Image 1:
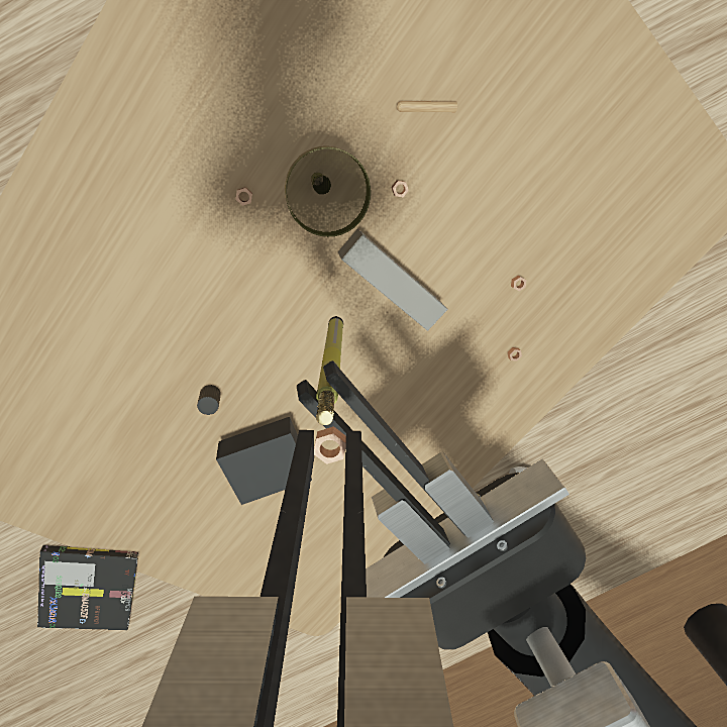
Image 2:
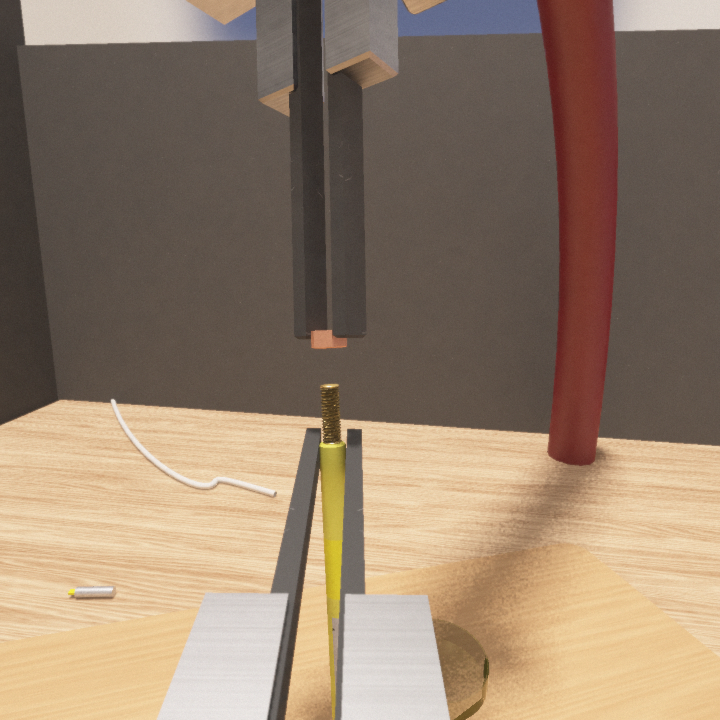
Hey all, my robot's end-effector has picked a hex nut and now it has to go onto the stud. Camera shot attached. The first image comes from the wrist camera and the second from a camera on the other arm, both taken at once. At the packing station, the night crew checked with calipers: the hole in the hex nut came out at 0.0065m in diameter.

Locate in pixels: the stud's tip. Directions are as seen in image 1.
(324, 418)
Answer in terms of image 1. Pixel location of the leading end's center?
(330, 441)
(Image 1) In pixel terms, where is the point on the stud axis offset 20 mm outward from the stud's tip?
(321, 447)
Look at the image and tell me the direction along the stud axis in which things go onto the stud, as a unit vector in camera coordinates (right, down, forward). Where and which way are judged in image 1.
[-0.02, -0.35, 0.94]
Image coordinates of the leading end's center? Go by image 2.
(329, 347)
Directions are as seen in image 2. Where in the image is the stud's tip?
(329, 385)
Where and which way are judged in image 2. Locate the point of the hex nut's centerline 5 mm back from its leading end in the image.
(328, 330)
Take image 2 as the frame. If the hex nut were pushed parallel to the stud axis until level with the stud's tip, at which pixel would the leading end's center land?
(330, 386)
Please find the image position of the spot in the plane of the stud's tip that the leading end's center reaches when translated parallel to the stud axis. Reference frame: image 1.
(332, 424)
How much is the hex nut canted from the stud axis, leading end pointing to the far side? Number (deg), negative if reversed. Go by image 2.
0
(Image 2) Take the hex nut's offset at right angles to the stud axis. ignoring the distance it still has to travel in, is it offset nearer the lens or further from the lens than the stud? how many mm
nearer the lens, 4 mm
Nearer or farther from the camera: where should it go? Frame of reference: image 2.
farther
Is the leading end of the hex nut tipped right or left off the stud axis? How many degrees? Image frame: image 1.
0°
